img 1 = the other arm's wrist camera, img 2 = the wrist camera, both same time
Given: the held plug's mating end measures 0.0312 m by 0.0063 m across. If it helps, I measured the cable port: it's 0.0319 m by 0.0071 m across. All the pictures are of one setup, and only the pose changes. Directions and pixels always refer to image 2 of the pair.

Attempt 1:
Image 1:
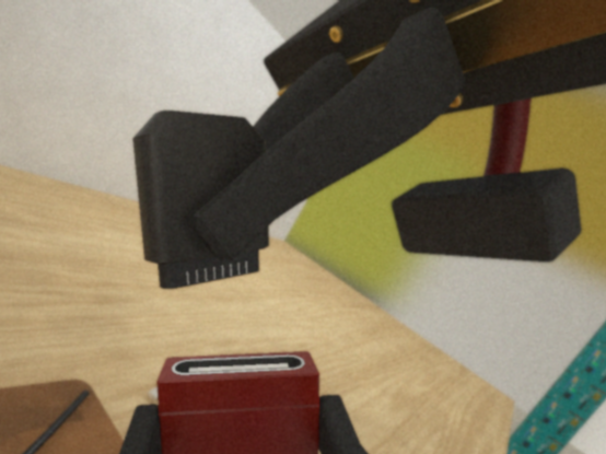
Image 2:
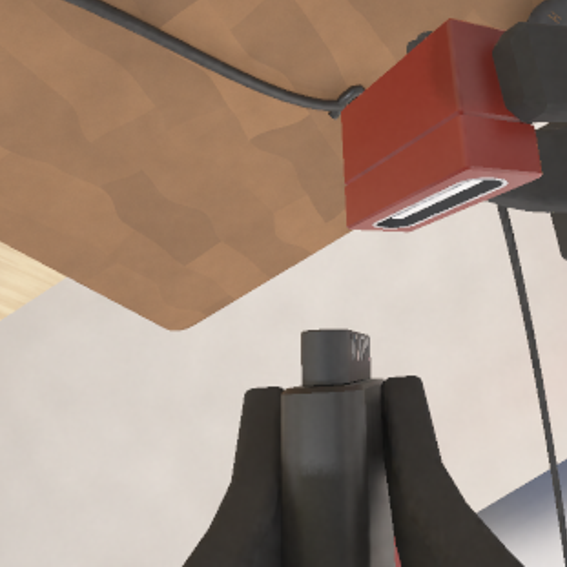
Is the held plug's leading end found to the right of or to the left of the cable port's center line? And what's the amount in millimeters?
left, 16 mm
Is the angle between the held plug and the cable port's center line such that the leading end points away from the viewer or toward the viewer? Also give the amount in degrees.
toward, 1°
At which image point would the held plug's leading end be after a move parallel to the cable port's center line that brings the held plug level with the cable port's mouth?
[333, 210]

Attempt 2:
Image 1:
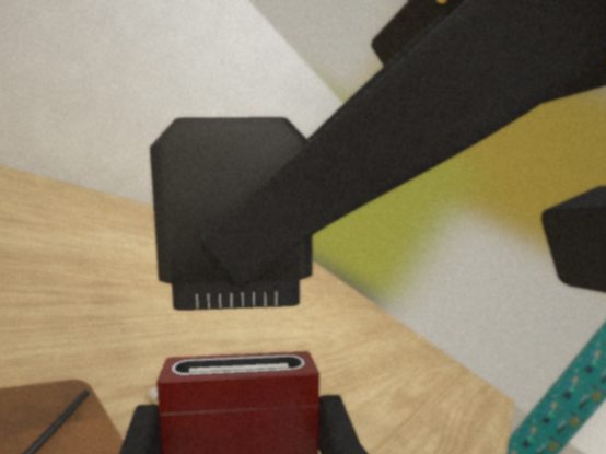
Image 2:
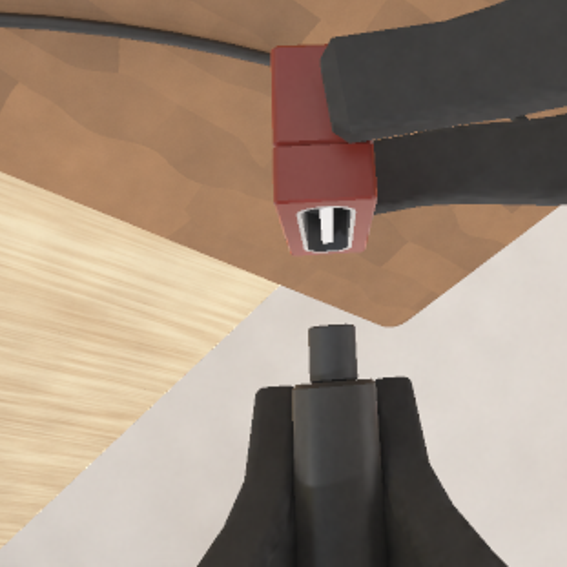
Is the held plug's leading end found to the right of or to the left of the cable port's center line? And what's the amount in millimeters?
0 mm
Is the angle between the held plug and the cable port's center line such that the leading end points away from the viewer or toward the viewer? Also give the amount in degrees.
0°
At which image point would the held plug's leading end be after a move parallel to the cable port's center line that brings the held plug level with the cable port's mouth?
[327, 232]

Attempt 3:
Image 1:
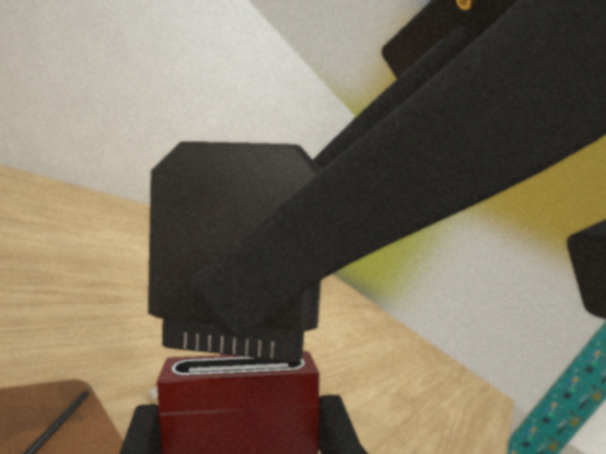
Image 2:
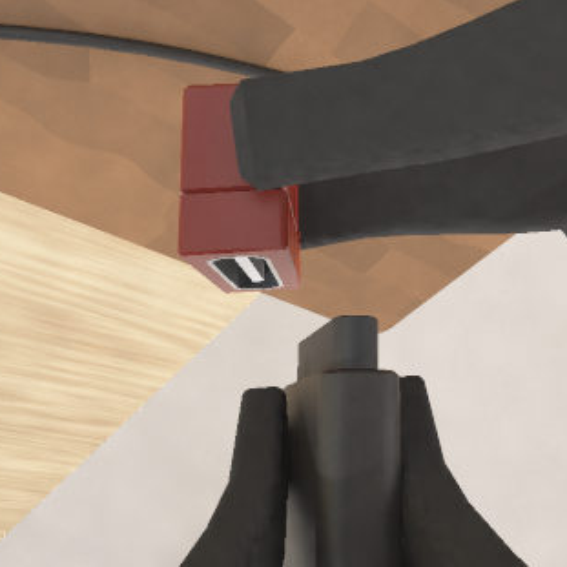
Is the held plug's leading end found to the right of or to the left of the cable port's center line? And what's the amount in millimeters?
right, 13 mm
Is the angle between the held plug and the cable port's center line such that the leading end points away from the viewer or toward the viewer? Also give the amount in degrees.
away, 4°
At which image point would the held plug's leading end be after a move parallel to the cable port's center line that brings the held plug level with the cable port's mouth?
[331, 271]

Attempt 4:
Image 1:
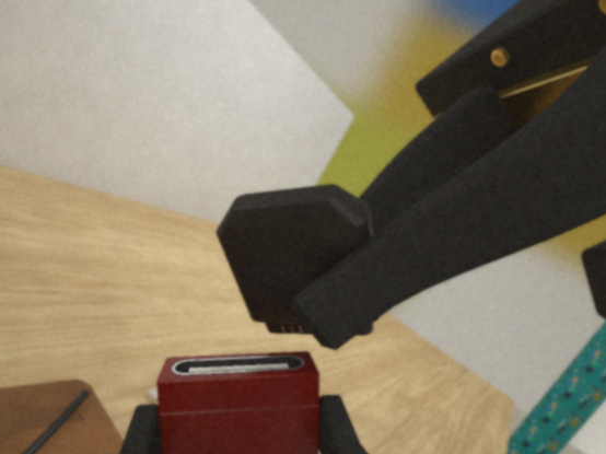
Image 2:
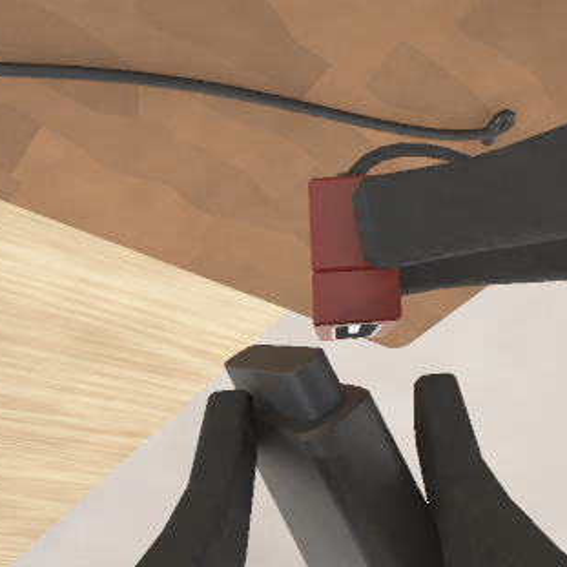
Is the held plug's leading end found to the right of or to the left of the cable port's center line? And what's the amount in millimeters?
left, 14 mm
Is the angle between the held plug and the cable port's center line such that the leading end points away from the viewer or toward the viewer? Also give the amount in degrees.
toward, 17°
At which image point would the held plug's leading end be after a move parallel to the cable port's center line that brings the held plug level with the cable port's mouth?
[267, 327]

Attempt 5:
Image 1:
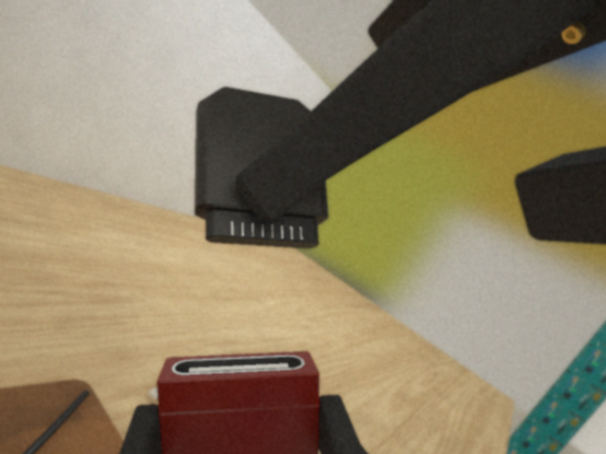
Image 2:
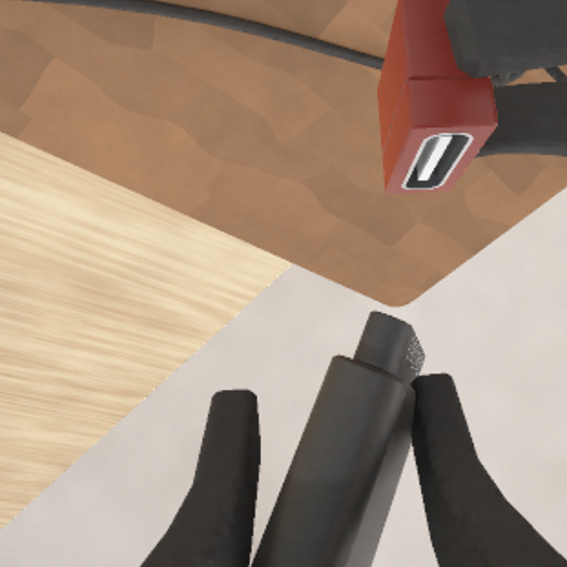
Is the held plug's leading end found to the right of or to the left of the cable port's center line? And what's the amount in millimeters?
left, 8 mm
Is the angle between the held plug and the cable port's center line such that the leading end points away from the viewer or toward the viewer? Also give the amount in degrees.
away, 6°
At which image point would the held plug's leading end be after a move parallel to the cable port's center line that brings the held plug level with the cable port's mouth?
[386, 153]

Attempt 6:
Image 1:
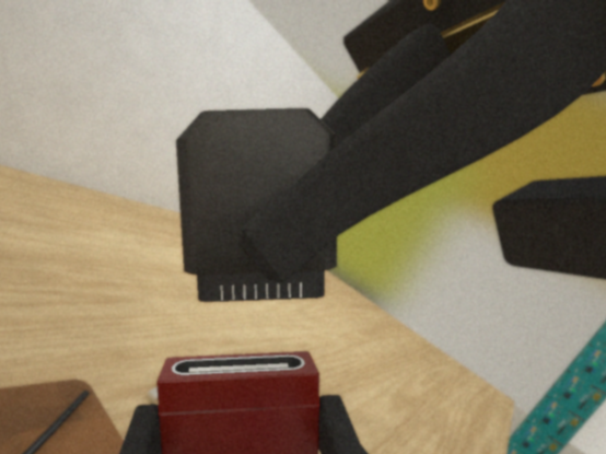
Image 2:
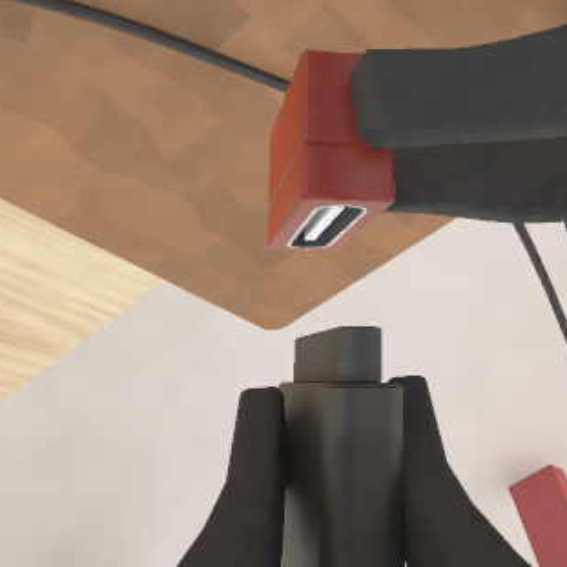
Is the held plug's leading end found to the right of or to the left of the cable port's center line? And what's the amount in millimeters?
right, 1 mm
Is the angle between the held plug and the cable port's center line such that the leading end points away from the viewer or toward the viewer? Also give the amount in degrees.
0°
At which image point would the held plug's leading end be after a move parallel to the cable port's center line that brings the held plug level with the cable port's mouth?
[331, 221]
